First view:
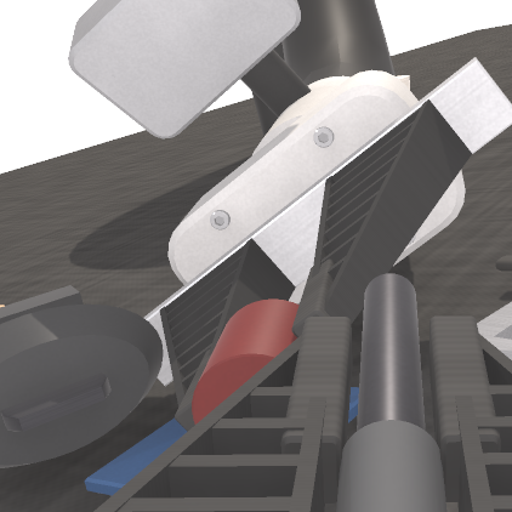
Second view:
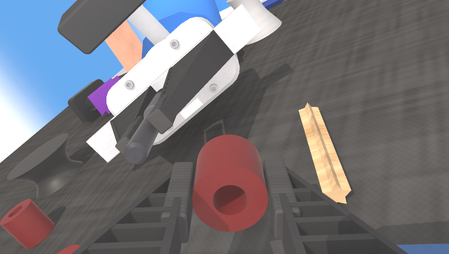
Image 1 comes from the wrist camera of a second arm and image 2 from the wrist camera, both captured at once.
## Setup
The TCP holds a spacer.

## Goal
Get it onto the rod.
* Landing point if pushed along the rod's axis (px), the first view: [253, 419]

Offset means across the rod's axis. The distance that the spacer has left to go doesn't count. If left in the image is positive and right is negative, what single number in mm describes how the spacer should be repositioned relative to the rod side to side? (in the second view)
+29.4 mm
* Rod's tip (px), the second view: [134, 154]
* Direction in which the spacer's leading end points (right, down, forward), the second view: [-0.01, -0.37, 0.93]
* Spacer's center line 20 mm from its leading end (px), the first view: [275, 353]
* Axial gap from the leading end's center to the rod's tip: 1.8 mm
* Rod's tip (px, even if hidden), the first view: [390, 293]
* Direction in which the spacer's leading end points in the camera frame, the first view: [-0.02, 0.31, -0.95]
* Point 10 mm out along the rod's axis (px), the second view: [127, 168]
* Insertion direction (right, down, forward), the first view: [0.01, 0.35, -0.94]

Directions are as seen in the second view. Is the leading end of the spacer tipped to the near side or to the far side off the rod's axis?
Near side

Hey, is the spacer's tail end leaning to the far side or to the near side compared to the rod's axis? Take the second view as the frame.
Far side

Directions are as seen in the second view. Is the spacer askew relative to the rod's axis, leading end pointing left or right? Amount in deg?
Left, 1°
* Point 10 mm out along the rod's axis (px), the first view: [390, 266]
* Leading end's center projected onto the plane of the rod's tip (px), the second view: [228, 161]
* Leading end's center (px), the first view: [255, 412]
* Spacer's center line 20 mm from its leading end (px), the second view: [230, 197]
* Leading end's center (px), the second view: [228, 163]

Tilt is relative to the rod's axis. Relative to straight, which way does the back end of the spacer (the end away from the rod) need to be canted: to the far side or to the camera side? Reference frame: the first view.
Camera side

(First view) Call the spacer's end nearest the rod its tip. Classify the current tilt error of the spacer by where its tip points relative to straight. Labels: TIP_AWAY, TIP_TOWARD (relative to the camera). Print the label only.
TIP_TOWARD

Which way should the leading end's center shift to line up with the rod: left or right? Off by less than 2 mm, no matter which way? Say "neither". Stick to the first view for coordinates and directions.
Right

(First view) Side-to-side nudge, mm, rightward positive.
17.5 mm
